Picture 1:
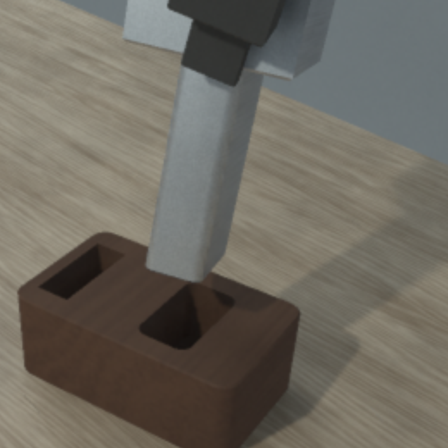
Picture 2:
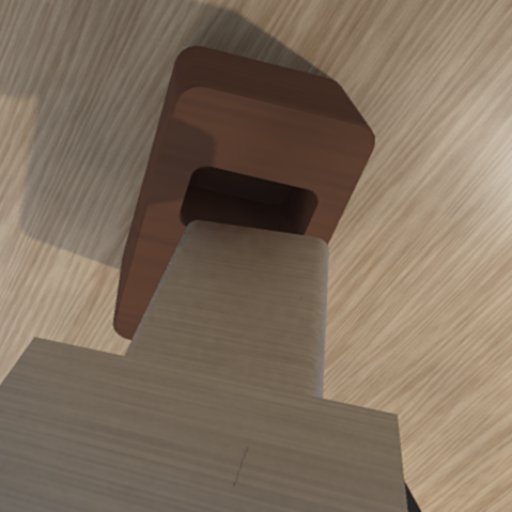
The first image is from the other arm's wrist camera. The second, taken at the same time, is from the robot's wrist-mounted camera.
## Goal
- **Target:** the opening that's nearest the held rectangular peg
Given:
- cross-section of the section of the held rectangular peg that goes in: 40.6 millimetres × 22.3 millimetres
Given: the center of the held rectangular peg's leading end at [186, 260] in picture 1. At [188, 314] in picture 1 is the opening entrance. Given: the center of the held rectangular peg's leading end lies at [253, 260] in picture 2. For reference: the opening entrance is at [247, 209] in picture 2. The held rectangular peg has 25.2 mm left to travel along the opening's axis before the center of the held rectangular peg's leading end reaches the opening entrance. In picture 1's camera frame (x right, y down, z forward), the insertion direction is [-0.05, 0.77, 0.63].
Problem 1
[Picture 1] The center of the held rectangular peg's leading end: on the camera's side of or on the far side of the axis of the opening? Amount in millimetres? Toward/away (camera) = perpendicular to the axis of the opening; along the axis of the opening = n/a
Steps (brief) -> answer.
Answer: Picture 1: tip at [186, 260], opening at [188, 314]
Picture 2: tip at [253, 260], opening at [247, 209]
Let g be the gap along the axis, d the offset away from picture 1's camera, and s the offset to the right in picture 1
s ≈ -1.9 mm
In picture 1 it looks 20.8 mm out along the axis: 0.8 g + 0.61 d = 20.8
In picture 2 it looks -1.1 mm across the axis (right is positive): -1.0 d - 0.05 s = -1.1
Solving: g = 25.1 mm, d = 1.2 mm
Final answer: far side, 1.2 mm
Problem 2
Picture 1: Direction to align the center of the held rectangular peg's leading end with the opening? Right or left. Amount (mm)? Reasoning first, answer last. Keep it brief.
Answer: Tip at [186, 260], opening at [188, 314]
Gap along the axis ≈ 25.2 mm
Pushed straight in, it lands at [183, 312]
Its miss has a component of 4.8 px left
Scale that way ≈ 2.48 px/mm
Offset = 4.8 / 2.48 = 1.9 mm
Final answer: right, 1.9 mm
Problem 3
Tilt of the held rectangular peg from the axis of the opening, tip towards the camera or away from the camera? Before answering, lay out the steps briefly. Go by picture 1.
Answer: If it were straight, the held rectangular peg would be seen about 56° from end-on
It's seen about 69° from end-on
Its back end leans 69 - 56 = 13° away from the camera, so its tip points towards the camera
Final answer: towards
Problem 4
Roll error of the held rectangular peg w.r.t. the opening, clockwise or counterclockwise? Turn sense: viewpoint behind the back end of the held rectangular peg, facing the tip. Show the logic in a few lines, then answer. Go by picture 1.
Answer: Across its tip, its midline runs from [161, 253] to [212, 267]
Matched to the opening, that would run from [164, 251] to [209, 269]
So it's rolled about 14° counterclockwise
Final answer: counterclockwise
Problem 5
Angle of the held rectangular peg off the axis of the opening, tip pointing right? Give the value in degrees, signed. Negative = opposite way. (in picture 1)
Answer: -7
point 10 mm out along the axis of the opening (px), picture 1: [189, 294]
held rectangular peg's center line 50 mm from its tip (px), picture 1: [211, 132]
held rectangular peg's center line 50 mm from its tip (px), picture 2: [223, 380]
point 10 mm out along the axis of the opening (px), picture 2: [250, 226]
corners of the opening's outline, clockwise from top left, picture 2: [195, 162], [323, 192], [296, 252], [175, 224]
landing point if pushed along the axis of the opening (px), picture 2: [245, 214]
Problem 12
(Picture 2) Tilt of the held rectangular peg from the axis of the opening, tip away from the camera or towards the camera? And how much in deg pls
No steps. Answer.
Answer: away, 7 deg
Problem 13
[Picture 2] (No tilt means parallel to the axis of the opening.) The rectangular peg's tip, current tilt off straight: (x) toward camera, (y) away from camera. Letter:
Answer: y
